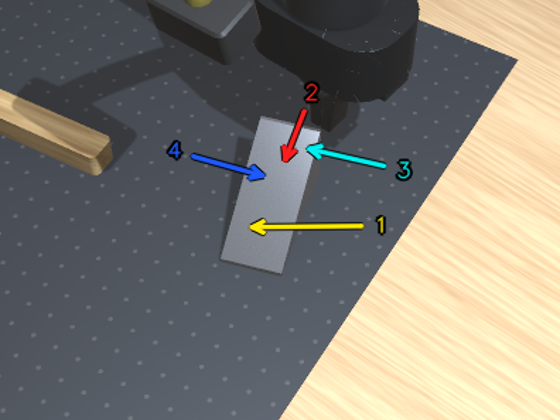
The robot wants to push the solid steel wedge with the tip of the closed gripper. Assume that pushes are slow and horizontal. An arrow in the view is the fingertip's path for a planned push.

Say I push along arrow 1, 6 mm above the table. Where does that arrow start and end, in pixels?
From (361, 225) to (252, 227)

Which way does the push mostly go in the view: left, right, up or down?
left

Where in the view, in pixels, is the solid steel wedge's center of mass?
(277, 187)

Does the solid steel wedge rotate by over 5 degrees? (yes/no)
yes
